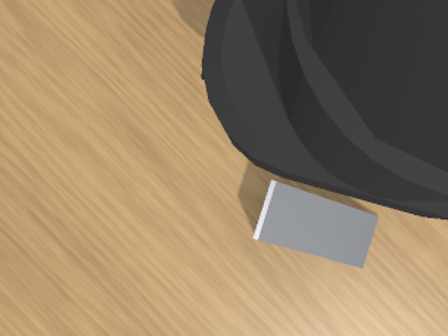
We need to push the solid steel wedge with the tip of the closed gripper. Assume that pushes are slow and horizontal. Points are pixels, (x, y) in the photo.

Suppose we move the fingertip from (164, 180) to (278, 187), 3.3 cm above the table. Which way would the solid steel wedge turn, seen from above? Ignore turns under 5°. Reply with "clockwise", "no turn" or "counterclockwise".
clockwise
